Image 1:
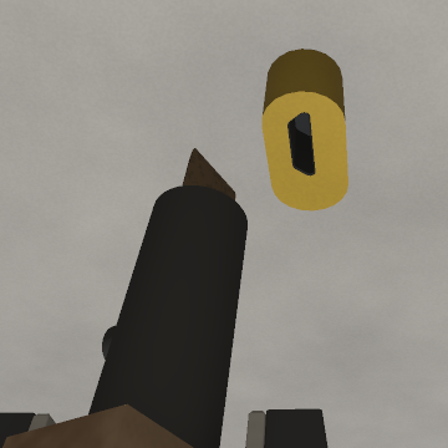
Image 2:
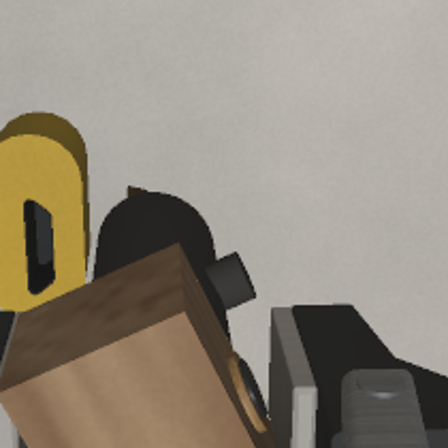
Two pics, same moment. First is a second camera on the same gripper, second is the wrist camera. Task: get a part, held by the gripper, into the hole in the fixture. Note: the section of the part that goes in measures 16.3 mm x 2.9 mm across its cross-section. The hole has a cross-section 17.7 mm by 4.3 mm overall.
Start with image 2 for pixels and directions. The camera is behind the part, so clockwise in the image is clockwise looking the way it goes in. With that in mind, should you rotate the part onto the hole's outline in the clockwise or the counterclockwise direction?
Rotate it in the clockwise direction.
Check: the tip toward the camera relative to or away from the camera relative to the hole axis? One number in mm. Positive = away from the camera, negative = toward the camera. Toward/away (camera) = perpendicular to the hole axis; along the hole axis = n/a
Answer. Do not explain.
-8.4
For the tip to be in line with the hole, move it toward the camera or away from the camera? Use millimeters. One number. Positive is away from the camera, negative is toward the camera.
8.4
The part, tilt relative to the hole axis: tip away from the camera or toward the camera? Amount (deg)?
0 degrees
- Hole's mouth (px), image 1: [301, 145]
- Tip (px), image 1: [210, 172]
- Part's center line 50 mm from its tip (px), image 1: [157, 418]
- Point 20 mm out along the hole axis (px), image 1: [299, 218]
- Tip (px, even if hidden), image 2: [155, 221]
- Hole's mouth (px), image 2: [39, 247]
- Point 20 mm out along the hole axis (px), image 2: [26, 296]
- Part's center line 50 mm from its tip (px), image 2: [158, 364]
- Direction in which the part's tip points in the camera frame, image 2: [-0.02, -0.32, 0.95]
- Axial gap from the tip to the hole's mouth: 1.7 mm
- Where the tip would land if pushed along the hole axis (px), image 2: [155, 218]
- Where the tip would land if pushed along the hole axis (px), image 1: [212, 167]
